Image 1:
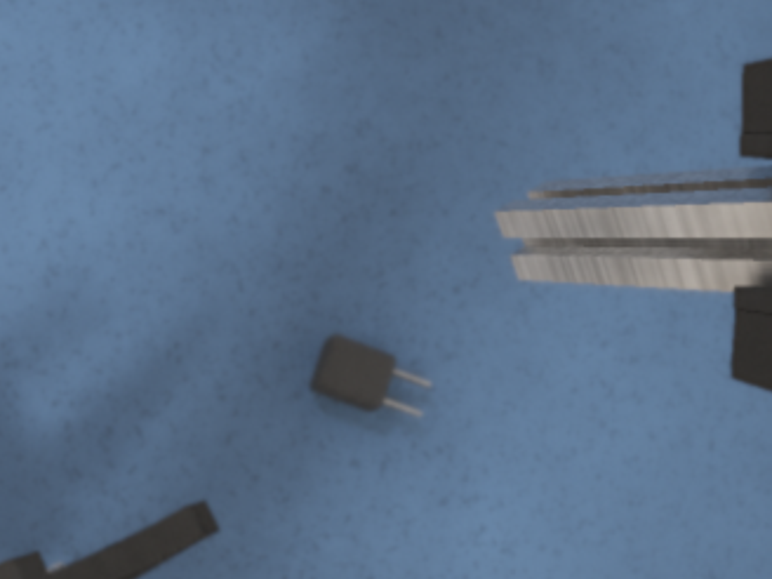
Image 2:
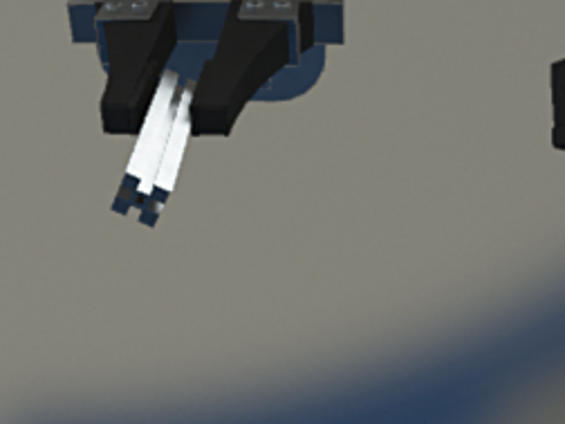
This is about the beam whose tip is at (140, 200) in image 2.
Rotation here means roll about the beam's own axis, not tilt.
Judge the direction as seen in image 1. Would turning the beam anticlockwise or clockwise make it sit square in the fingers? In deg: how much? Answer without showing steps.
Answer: clockwise, 26 degrees
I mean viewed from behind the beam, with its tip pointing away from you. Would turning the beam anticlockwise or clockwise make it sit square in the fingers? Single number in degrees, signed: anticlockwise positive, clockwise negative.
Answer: -26
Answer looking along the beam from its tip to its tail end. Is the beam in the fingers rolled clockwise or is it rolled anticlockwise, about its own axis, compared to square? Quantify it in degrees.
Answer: clockwise, 26 degrees
